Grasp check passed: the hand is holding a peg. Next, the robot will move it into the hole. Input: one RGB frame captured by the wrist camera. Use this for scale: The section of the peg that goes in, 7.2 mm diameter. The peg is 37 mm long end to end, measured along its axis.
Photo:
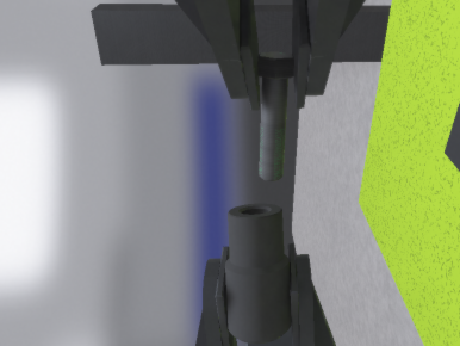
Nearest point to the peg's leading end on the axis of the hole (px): (253, 172)

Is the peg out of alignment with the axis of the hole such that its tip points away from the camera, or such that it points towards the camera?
Away

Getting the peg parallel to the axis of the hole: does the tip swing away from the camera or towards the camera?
Towards
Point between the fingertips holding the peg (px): (276, 76)
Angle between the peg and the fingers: 47 degrees
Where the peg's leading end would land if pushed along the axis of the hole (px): (272, 217)
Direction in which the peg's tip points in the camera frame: [-0.05, 0.94, 0.34]
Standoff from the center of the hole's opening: 12.2 mm

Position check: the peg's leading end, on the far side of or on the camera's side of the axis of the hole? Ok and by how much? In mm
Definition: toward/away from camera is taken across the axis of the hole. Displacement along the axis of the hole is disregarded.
Camera's side, 10.0 mm

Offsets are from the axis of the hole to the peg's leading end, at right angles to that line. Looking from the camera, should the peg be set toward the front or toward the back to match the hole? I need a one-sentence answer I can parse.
It should be set toward the back.

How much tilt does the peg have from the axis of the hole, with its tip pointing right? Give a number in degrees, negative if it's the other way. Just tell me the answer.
-4

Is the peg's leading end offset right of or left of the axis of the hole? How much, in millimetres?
Right, 5.4 mm

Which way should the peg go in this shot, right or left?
It should go left.
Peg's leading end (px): (271, 177)
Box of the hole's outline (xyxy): [240, 206, 269, 213]
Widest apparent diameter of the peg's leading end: 18 px
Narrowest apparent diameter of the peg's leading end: 9 px
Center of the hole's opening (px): (255, 209)
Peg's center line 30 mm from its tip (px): (275, 79)
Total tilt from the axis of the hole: 19 degrees
